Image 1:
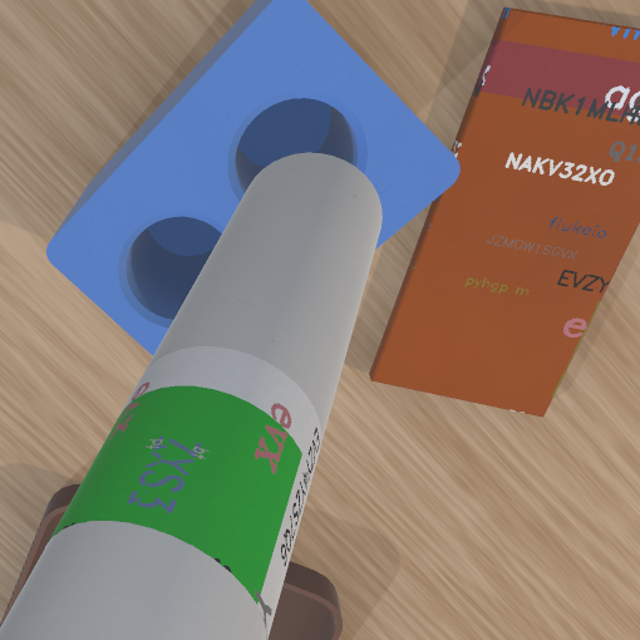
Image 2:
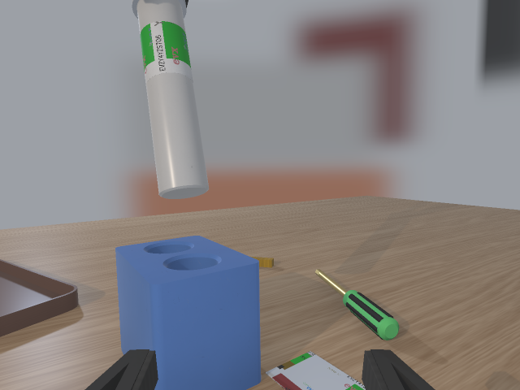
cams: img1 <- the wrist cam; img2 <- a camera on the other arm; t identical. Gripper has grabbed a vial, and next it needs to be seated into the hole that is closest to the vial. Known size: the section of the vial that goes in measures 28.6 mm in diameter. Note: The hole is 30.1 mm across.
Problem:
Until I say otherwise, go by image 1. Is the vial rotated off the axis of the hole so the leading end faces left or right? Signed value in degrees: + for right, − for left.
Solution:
14
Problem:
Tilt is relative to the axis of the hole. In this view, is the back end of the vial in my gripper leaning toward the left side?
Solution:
Yes
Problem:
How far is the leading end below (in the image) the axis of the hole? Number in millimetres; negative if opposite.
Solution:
3.3
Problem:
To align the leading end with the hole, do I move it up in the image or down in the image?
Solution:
up
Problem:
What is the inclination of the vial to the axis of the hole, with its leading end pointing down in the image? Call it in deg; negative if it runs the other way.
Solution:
-13
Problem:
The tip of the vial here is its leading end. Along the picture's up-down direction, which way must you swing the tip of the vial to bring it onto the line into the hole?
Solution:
Downward
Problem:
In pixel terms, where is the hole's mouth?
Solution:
(296, 161)
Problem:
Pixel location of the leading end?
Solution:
(310, 215)
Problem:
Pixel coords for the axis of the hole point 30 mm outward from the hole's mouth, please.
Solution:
(306, 188)
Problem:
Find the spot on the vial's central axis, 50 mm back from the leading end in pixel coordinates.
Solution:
(254, 350)
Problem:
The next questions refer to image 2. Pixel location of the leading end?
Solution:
(184, 193)
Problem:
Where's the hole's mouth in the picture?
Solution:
(192, 261)
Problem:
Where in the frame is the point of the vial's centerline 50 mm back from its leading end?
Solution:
(174, 114)
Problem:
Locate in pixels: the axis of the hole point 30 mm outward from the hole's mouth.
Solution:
(190, 210)
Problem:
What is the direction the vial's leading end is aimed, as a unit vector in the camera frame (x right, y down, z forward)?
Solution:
[0.17, 0.97, -0.19]
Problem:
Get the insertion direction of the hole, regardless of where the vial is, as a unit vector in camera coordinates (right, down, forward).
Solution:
[0.02, 1.00, 0.10]
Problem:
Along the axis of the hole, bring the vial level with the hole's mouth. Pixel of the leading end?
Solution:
(187, 260)
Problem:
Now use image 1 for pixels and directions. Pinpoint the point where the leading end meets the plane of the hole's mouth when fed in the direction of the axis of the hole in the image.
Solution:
(296, 174)
